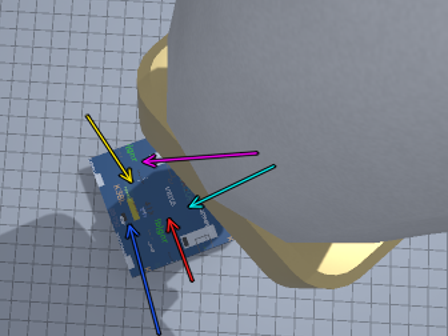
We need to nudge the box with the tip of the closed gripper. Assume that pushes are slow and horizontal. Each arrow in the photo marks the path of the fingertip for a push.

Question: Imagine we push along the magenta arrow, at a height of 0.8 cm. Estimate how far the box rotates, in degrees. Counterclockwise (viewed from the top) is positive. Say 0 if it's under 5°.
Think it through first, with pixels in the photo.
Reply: The push goes from [256, 153] to [144, 161].
In the photo, it goes mostly left.
The center of mass is at [162, 200].
The push's line passes above the center of mass.
Pushing left, above the center of mass, turns it counterclockwise.
Answer: 40
